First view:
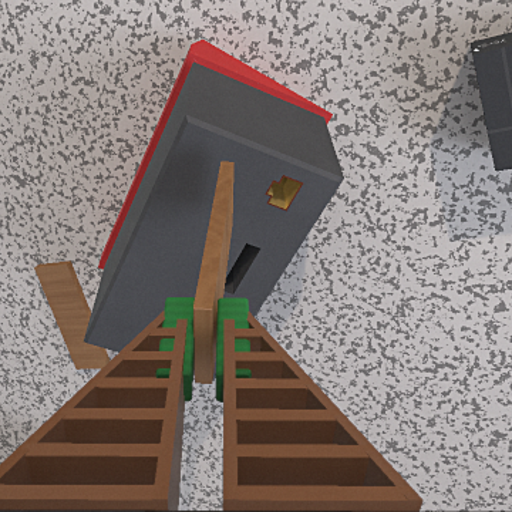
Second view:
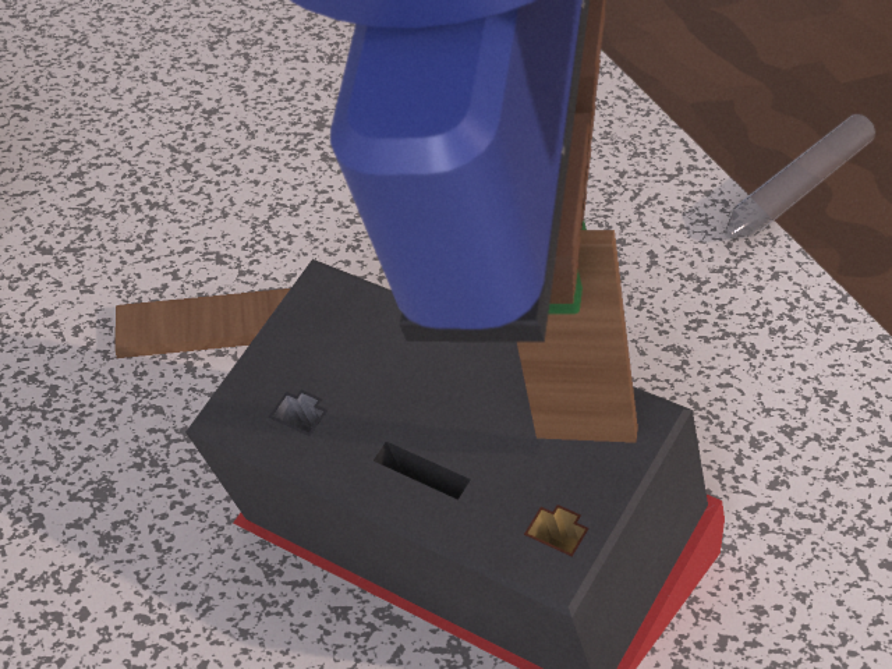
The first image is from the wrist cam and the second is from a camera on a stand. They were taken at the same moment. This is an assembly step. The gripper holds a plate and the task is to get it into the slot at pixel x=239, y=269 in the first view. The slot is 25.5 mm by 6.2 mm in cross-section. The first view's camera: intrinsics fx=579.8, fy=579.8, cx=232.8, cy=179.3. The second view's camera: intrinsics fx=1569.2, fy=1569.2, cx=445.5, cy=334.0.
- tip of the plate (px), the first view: [227, 192]
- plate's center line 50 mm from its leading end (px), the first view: [212, 289]
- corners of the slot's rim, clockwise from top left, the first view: [246, 243], [261, 248], [233, 294], [219, 289]
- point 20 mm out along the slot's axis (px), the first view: [240, 305]
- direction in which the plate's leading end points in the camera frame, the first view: [0.07, -0.48, 0.87]
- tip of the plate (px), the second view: [587, 433]
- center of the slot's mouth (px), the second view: [421, 470]
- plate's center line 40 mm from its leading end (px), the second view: [570, 329]
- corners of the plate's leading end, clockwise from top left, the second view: [538, 423], [637, 428], [636, 443], [536, 438]
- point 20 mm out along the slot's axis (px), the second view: [402, 429]
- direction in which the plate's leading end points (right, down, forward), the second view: [0.16, 0.61, 0.78]
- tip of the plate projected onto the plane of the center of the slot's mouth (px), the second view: [593, 455]
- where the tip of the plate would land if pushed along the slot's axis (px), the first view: [227, 176]

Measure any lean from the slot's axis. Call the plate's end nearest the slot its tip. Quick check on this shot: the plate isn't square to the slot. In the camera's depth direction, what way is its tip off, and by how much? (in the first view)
Away from the camera, 2°

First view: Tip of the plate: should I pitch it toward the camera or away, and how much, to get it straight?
Toward, 2°

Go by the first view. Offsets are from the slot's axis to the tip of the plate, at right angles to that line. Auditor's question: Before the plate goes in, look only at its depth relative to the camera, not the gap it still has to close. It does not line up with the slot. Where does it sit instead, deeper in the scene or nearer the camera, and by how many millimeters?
Nearer the camera, 42.3 mm

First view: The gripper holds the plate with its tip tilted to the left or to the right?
The tip is tilted to the right.

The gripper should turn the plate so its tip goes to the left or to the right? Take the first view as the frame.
So the tip goes to the left.

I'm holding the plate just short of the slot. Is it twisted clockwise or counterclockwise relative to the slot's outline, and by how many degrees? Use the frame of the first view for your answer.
Counterclockwise, 23 degrees.

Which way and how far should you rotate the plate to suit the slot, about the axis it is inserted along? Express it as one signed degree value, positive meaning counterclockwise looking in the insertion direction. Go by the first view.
-23°

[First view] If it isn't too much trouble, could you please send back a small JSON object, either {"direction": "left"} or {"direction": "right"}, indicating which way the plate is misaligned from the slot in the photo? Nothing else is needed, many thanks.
{"direction": "left"}
